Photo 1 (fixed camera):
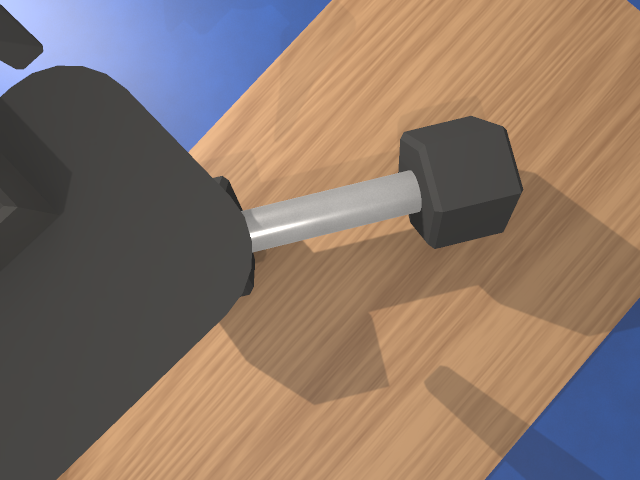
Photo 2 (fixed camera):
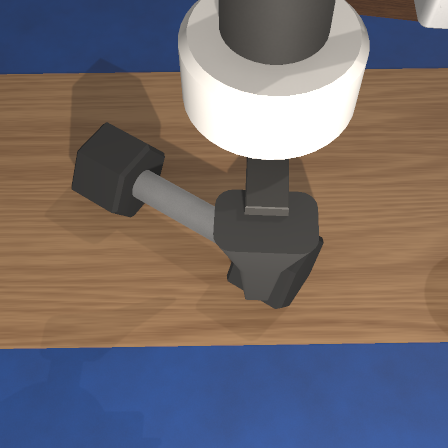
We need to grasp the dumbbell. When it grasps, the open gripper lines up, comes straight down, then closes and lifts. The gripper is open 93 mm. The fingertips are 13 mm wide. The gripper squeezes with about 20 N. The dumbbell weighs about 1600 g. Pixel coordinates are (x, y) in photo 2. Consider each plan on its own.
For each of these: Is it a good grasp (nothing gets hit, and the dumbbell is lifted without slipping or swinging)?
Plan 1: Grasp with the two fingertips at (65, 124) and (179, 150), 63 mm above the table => No
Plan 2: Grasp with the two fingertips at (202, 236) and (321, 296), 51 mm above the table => No
